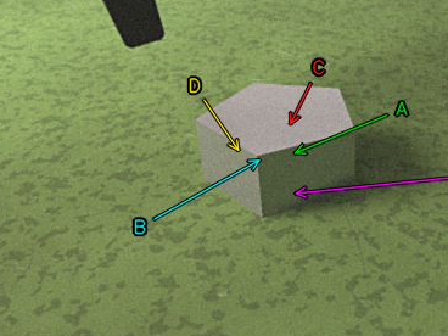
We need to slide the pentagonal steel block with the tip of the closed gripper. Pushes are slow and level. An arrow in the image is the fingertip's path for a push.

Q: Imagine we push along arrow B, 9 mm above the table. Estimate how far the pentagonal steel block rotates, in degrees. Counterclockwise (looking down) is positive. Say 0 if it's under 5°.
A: 0
